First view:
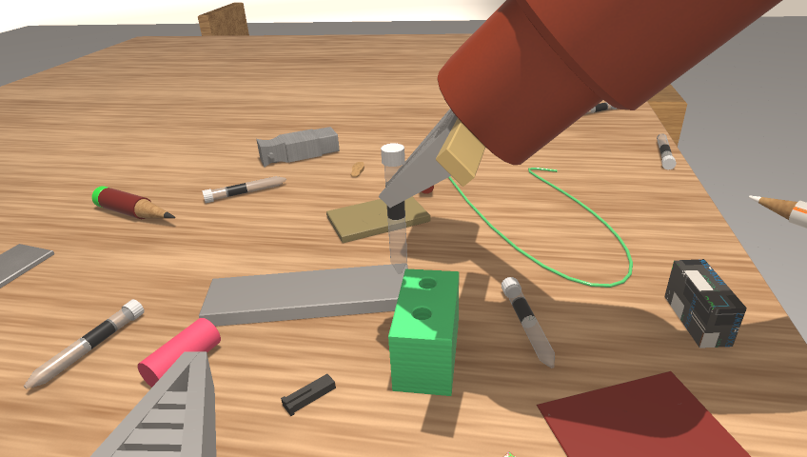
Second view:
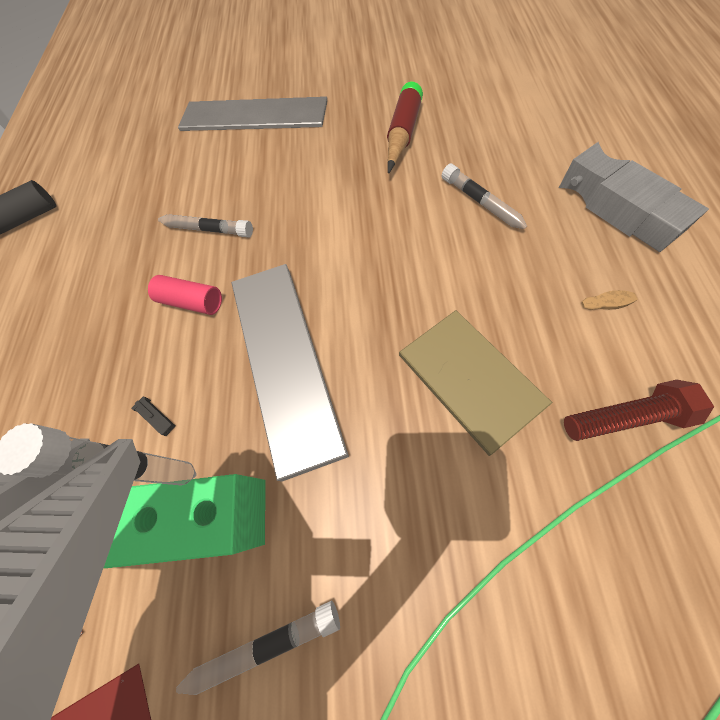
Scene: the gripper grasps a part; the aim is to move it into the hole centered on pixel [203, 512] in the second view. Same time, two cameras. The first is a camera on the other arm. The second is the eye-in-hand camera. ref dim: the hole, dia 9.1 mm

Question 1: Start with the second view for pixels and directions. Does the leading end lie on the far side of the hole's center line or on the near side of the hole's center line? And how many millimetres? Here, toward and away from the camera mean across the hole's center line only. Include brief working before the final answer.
The second view: leading end at (193, 474), hole at (203, 512)
The first view: leading end at (399, 273), hole at (427, 282)
Let g be the gap along the axis, d the offset away from the second view's camera, and s the offset downward in the second view
s ≈ -13.3 mm
In the second view it looks 5.3 mm out along the axis: 0.46 g + 0.88 d + 0.08 s = 5.3
In the first view it looks 5.0 mm out along the axis: 0.8 g - 0.58 d - 0.17 s = 5.0
Solving: g = 6.3 mm, d = 3.9 mm
So: 3.9 mm to the far side
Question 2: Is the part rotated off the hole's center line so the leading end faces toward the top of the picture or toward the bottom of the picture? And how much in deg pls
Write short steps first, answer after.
Leading end at (193, 474)
50 mm back along its center line: (88, 458)
If it were straight, that would be at (88, 458)
The difference has a component of 0.0 px toward the top of the picture
At about 4.35 px/mm, that's 0.0 / 4.35 = 0.0 mm
Its tail end leans asin(0.0 / 50) = 0° that way
So: 0°
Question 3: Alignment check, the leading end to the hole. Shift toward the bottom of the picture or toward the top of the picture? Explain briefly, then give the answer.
Leading end at (193, 474), hole at (203, 512)
Gap along the axis ≈ 6.3 mm
Pushed straight in, it lands at (202, 476)
Its miss has a component of 37.0 px toward the top of the picture
Scale that way ≈ 2.79 px/mm
Offset = 37.0 / 2.79 = 13.3 mm
So: down
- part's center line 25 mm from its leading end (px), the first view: (397, 230)
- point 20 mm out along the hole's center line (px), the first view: (426, 249)
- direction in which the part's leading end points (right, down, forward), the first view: [0.04, 0.86, 0.52]
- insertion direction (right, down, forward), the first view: [0.04, 0.86, 0.52]
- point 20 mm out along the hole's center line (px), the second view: (173, 514)
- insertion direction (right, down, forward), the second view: [0.09, 0.39, 0.92]
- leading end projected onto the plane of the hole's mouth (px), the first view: (400, 283)
